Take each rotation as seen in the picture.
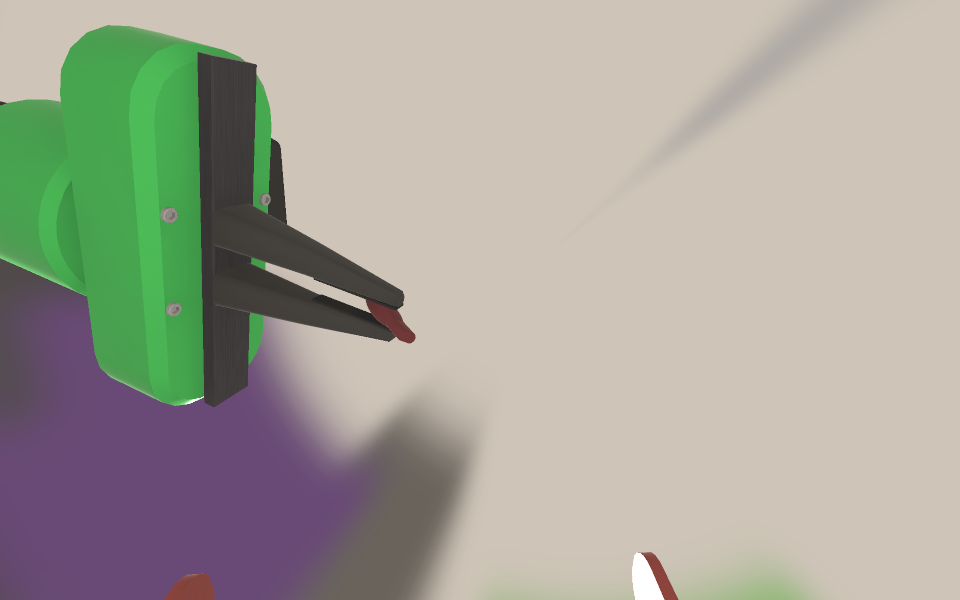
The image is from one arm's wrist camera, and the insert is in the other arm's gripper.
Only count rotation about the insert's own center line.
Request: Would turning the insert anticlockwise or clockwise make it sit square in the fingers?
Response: Anticlockwise
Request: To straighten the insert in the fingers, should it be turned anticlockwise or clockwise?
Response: Anticlockwise
